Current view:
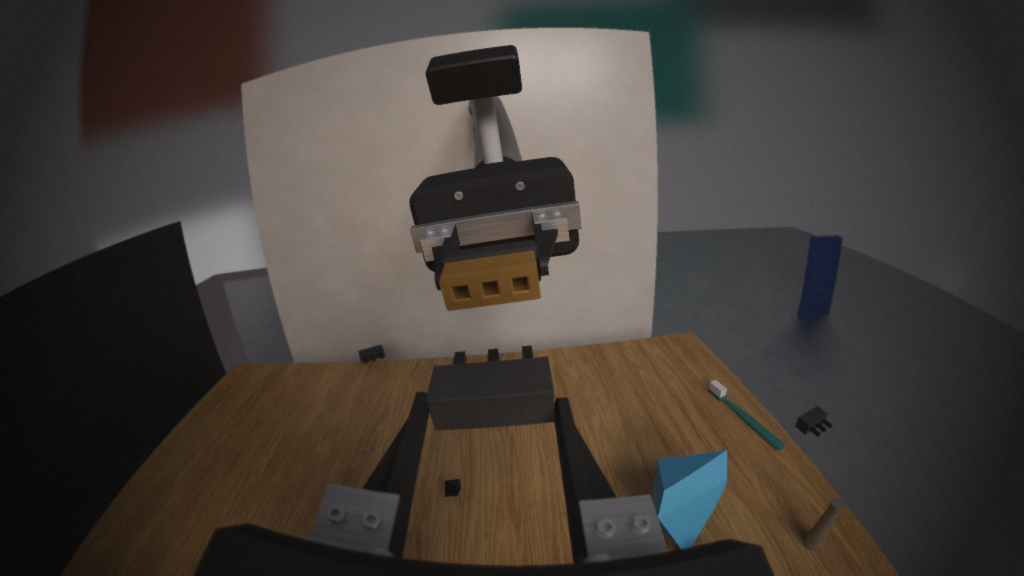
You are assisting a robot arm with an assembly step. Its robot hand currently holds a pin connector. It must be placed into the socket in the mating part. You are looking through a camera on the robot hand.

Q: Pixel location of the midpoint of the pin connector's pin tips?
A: (493,352)
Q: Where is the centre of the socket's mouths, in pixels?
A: (490,289)
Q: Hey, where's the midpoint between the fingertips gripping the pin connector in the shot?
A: (492,401)
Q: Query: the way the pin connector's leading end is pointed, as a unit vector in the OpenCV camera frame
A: [-0.02, -0.42, 0.91]
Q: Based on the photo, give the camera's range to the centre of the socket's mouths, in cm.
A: 15.1 cm
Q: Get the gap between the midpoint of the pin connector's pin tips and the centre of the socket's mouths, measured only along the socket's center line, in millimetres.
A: 25 mm
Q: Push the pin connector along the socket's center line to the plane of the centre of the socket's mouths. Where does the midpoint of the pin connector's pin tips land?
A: (495,314)
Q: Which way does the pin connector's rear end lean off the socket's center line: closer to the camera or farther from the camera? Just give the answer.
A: Closer
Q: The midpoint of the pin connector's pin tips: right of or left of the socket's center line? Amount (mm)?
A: Right, 3 mm
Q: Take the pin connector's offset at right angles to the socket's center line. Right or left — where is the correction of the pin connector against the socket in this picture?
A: Left
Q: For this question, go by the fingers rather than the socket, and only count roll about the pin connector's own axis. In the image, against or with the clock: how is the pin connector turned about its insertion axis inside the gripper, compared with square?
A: against the clock
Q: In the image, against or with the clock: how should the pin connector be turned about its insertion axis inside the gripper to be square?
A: with the clock
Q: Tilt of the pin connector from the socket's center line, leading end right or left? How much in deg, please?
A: 0 deg
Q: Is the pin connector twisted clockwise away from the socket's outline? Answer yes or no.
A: Yes
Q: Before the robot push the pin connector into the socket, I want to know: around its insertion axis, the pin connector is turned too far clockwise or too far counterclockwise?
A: Too far clockwise
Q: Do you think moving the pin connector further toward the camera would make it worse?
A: No
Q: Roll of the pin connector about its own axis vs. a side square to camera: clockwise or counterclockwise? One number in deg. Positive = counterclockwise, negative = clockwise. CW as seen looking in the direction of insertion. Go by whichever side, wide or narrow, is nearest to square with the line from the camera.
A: 9
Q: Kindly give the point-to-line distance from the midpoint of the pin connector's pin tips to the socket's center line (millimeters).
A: 12 mm
